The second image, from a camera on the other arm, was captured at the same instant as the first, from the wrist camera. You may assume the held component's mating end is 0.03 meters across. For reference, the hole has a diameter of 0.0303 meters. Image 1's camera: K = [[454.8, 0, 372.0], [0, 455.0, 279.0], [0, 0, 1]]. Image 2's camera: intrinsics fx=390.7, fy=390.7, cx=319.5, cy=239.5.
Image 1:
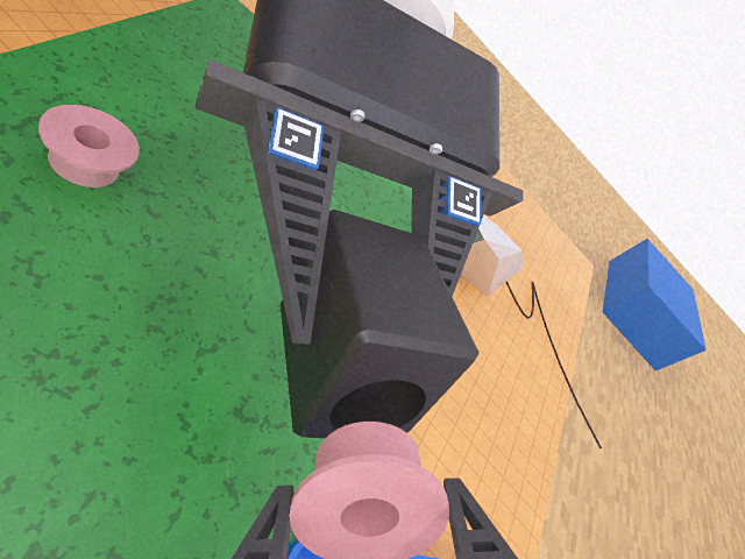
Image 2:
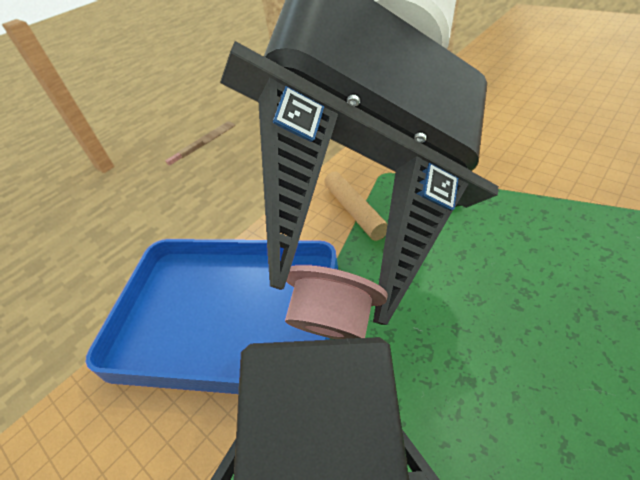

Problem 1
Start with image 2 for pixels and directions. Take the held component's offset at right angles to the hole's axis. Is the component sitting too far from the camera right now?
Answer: Yes
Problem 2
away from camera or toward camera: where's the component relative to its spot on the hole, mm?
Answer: away from camera, 5.8 mm
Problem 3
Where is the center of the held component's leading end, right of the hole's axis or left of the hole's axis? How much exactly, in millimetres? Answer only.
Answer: 3.9 mm right
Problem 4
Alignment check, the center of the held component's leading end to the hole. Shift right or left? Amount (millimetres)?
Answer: 3.9 mm left
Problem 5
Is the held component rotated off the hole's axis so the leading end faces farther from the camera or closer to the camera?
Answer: Farther
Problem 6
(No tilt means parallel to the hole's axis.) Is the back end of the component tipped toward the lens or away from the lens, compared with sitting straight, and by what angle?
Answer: Toward the lens, 10°
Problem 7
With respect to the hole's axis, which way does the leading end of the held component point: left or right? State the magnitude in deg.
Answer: 17° left
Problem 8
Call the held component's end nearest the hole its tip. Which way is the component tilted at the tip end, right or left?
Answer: Left
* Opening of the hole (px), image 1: (378, 409)
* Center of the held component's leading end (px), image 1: (368, 460)
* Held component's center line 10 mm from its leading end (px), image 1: (369, 490)
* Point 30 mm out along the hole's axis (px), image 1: (404, 510)
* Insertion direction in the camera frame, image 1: [-0.22, -0.67, 0.71]
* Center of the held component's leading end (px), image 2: (324, 331)
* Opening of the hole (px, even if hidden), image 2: (314, 365)
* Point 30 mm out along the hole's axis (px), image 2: (311, 284)
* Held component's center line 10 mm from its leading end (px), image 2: (330, 305)
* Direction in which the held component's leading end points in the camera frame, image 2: [-0.24, 0.91, -0.35]
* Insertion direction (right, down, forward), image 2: [0.05, 0.86, -0.52]
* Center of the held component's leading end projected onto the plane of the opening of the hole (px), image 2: (326, 368)
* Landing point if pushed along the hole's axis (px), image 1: (359, 419)
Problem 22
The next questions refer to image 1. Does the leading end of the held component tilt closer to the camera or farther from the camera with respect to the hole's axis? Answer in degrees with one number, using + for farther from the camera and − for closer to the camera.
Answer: 18
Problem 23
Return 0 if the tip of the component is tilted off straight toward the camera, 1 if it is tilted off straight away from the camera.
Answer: 1
